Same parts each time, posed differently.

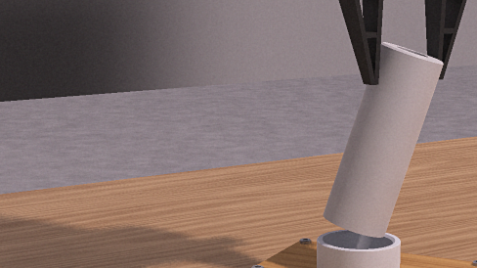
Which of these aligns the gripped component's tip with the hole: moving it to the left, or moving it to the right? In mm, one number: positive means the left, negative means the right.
-2.6

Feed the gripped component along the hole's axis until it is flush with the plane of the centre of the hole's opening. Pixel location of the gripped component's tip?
(353, 239)

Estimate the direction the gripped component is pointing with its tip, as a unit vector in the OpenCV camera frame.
[-0.31, 0.94, 0.15]

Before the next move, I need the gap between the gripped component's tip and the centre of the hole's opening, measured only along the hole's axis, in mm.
7.5 mm

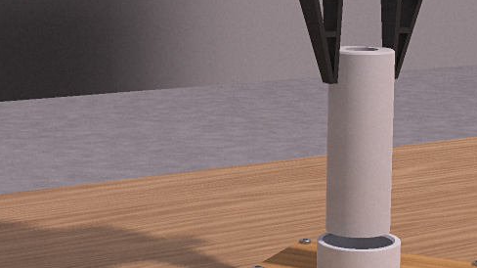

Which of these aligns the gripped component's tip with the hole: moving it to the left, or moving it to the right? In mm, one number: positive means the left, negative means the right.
-0.6

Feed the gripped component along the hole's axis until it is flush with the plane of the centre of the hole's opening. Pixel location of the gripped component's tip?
(357, 237)

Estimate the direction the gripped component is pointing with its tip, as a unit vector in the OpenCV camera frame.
[-0.01, 0.98, 0.18]

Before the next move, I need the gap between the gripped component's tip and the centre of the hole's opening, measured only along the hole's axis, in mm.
4.0 mm
